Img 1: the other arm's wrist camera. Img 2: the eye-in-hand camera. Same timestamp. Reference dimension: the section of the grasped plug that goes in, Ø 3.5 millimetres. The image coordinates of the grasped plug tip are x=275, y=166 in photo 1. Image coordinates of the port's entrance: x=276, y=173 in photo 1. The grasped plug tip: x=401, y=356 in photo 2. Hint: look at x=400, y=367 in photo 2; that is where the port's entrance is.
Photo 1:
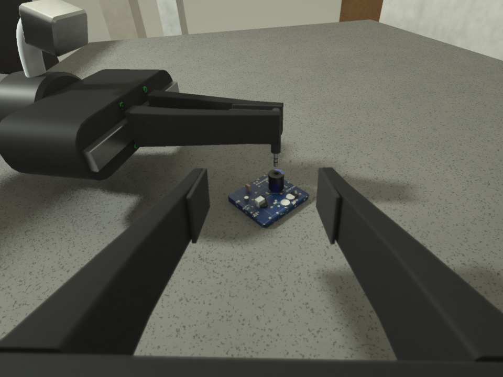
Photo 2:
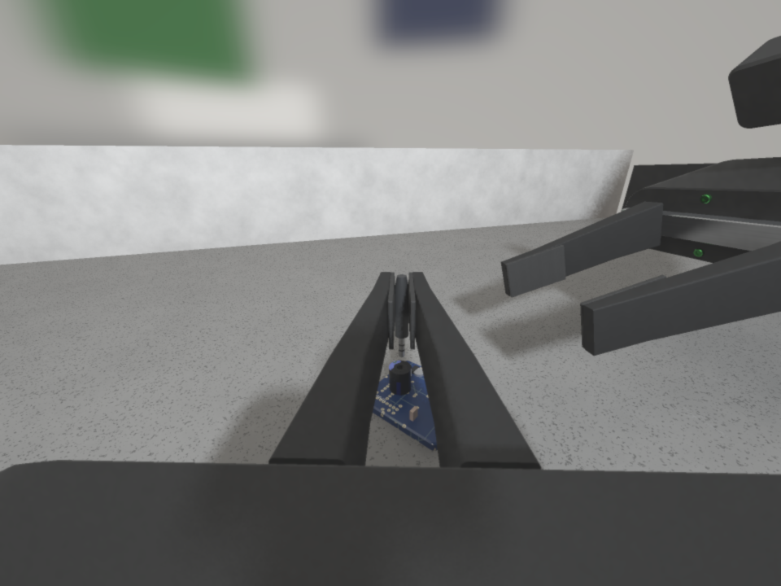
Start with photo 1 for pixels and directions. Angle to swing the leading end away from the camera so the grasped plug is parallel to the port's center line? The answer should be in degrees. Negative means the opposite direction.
0.0

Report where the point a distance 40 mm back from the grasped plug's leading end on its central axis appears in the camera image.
x=275, y=120

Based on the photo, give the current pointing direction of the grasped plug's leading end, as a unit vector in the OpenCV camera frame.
[0.05, 0.78, 0.62]

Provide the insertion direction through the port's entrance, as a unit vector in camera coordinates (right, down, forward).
[0.05, 0.78, 0.62]

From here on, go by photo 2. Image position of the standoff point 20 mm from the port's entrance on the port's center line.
x=400, y=337

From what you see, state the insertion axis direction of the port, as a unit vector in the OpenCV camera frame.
[0.01, 0.92, 0.38]

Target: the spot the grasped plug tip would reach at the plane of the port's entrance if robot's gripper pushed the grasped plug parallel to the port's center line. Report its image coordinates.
x=401, y=367

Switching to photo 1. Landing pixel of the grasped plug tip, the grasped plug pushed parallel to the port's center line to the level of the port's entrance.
x=275, y=174

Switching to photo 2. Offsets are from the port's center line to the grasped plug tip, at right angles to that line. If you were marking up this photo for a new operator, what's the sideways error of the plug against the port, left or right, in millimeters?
Right, 0.9 mm
